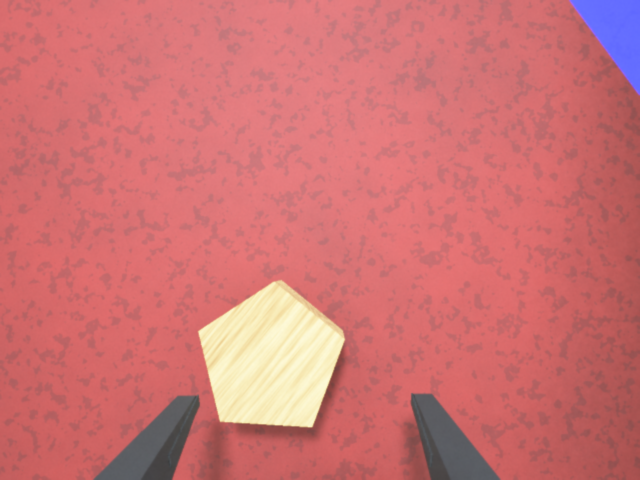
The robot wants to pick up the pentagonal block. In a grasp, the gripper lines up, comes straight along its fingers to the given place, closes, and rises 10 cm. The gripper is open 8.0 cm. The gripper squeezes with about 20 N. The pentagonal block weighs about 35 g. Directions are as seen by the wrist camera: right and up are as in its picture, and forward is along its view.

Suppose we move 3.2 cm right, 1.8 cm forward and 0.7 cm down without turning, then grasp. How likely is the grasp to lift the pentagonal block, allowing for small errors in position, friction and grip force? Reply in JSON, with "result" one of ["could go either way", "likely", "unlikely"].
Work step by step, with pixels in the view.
Open fingertips: [286, 398] and [476, 397]
Their height above the table: 1.5 cm
Way in: a finger hits the pentagonal block at [283, 420].
Answer: {"result": "unlikely"}

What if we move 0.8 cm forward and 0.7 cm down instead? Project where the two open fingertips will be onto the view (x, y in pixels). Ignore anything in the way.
[205, 408] and [406, 407]

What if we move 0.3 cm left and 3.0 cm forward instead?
[212, 373] and [388, 371]

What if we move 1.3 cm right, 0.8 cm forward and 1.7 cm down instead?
[239, 433] and [439, 432]

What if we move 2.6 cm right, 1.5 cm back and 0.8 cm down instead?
[261, 440] and [497, 439]

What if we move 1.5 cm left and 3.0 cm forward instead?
[186, 373] and [361, 371]

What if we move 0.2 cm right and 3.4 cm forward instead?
[224, 370] and [397, 369]
